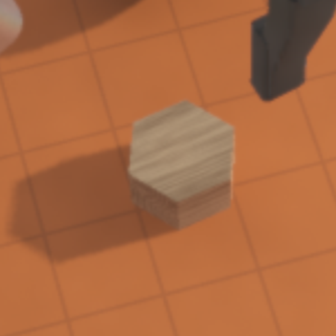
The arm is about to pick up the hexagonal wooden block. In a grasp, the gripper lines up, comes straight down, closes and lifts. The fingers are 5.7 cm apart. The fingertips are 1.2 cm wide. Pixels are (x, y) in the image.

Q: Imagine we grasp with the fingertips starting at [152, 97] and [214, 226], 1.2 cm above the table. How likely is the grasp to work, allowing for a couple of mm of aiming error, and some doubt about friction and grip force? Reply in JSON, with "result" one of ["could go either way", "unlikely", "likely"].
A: {"result": "likely"}
